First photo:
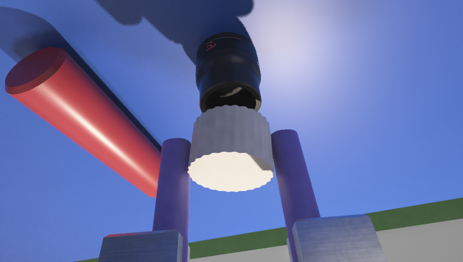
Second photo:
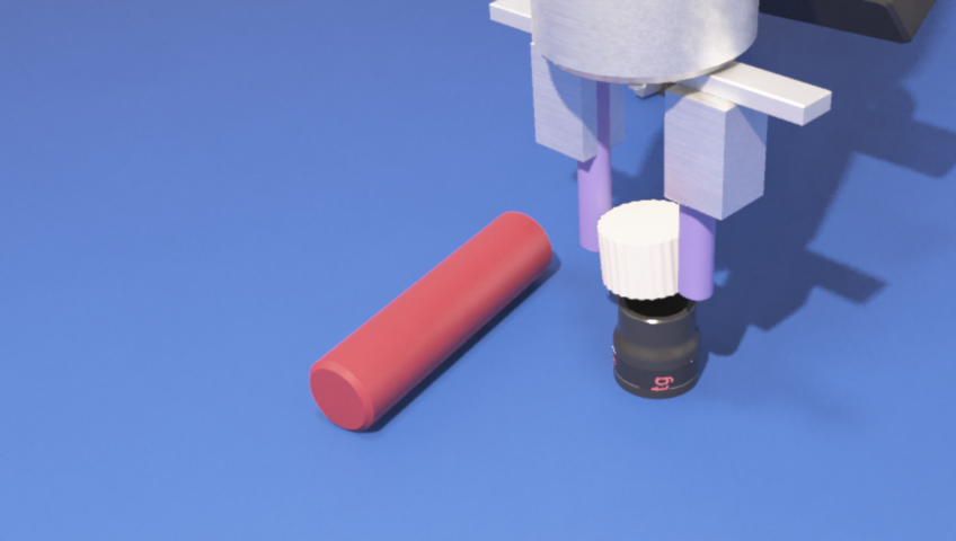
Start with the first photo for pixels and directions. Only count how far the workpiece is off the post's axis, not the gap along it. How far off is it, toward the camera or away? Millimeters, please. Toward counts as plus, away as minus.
-3 mm
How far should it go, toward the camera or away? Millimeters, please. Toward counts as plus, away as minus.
+3 mm
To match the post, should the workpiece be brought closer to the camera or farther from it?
Closer
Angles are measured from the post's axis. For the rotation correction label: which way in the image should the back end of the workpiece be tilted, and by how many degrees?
Right, 5°
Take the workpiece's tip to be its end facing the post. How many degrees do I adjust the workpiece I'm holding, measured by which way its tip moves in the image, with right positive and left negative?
-5°
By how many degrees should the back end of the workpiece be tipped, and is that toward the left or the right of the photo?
5°, toward the right.
